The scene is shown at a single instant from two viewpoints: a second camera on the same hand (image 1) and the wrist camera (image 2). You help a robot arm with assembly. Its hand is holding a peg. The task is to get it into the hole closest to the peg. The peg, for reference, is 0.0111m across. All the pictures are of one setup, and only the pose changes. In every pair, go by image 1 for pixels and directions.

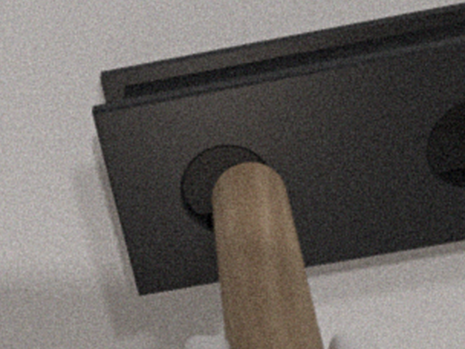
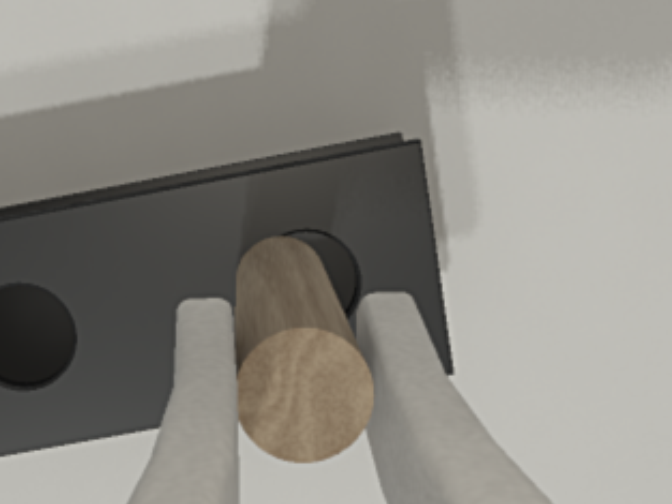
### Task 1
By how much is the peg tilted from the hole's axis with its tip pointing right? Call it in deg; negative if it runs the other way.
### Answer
-1
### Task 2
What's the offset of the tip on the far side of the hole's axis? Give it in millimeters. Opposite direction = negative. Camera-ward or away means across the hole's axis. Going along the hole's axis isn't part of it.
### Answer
1.0
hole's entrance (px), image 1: [227, 190]
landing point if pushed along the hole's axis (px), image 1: [249, 194]
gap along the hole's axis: 1.2 mm

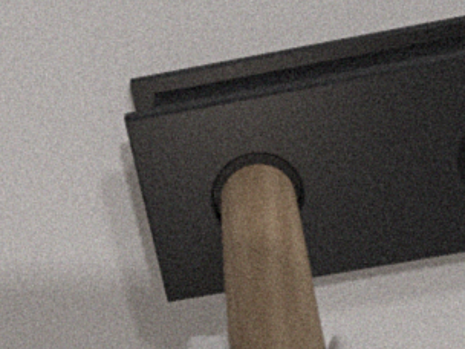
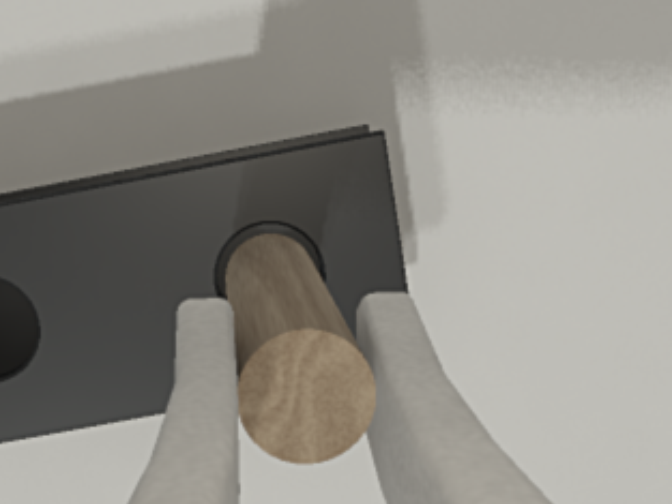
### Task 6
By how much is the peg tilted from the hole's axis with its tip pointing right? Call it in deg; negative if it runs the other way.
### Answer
0
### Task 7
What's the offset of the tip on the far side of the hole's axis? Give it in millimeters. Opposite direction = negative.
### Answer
0.0
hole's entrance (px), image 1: [257, 197]
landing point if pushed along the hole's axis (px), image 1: [257, 197]
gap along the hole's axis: 1.0 mm

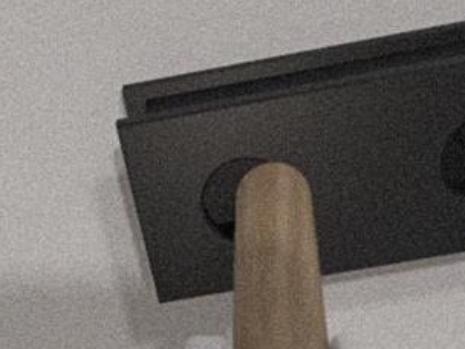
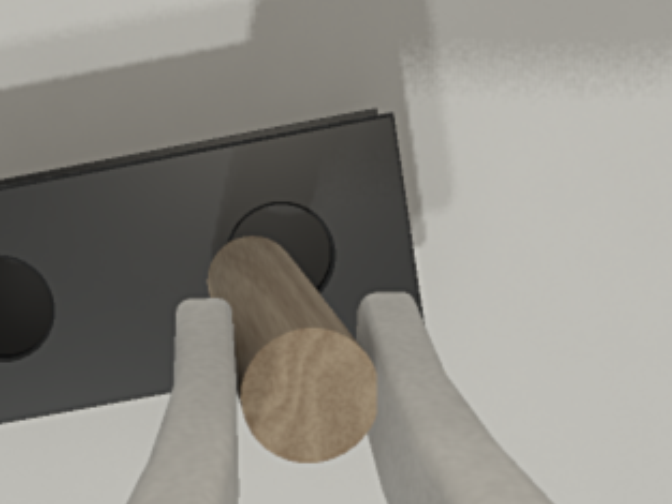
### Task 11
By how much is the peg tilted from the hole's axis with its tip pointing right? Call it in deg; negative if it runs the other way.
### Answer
3
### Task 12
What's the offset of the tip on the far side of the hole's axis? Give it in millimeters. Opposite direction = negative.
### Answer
-1.8
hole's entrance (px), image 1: [246, 201]
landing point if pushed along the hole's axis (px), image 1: [271, 187]
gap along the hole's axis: 4.3 mm

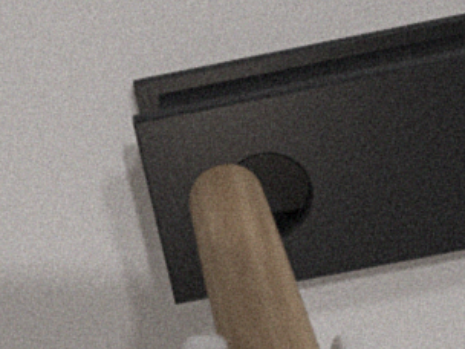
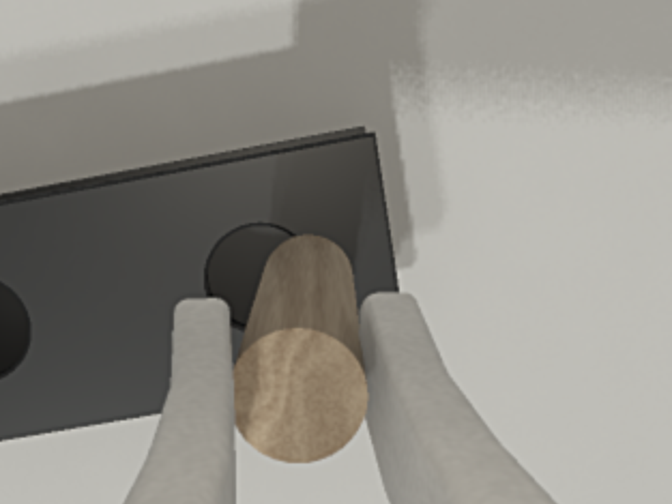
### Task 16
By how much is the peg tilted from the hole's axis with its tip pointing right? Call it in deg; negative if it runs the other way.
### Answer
-3
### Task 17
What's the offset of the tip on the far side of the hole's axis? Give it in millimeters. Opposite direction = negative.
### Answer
-1.2
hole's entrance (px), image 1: [266, 197]
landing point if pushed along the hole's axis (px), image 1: [226, 198]
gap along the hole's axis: 0.4 mm

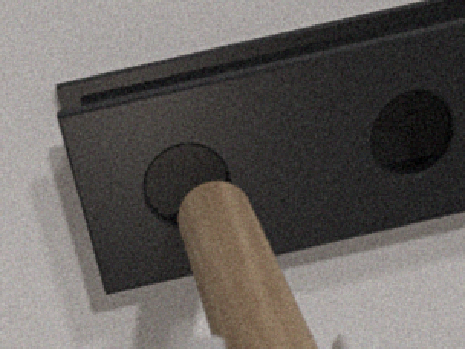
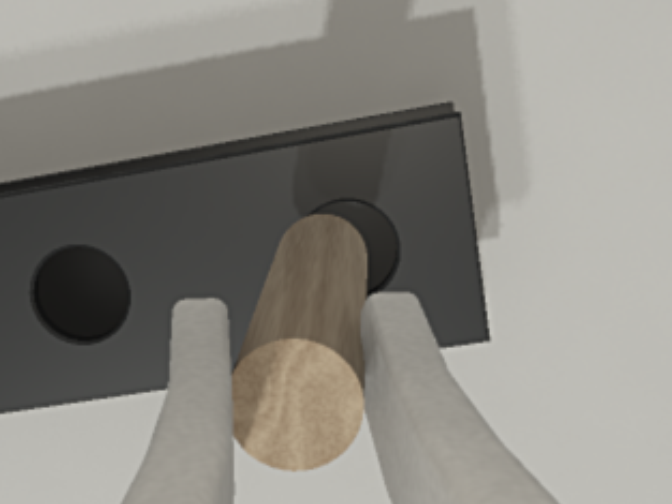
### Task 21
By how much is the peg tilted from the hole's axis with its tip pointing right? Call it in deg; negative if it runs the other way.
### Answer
0
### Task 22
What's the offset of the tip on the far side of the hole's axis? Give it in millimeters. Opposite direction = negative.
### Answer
2.0
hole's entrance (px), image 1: [187, 187]
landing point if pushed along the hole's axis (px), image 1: [206, 193]
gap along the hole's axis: 10.3 mm

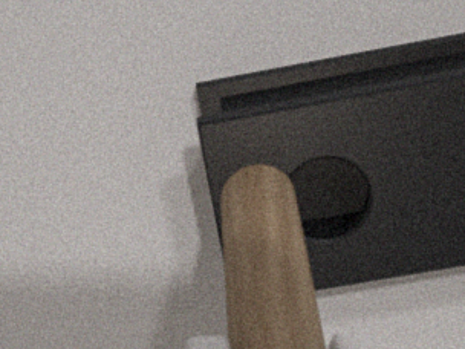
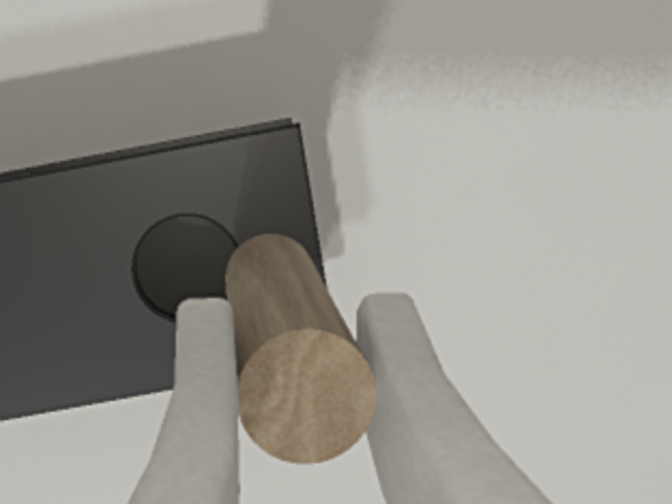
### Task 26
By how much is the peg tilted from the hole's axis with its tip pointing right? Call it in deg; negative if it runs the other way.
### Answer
0
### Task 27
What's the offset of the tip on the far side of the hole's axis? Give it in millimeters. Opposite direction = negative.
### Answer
-3.1
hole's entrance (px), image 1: [325, 201]
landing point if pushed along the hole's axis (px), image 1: [257, 195]
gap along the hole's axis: 1.6 mm
